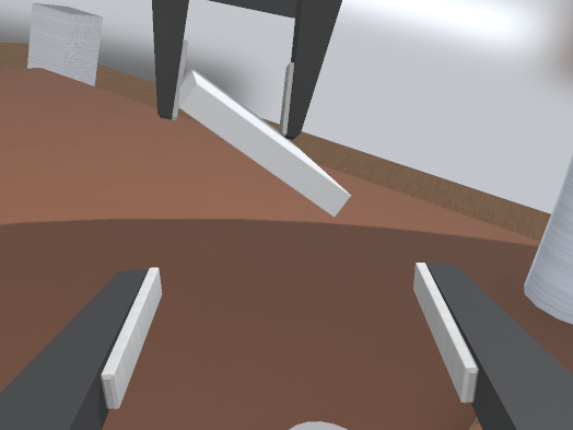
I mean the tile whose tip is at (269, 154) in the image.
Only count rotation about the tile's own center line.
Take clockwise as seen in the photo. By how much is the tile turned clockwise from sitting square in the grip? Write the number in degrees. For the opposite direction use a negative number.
26
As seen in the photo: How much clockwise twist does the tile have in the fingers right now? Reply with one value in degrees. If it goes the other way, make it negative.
26
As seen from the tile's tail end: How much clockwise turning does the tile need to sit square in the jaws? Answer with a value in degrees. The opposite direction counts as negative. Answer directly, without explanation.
26
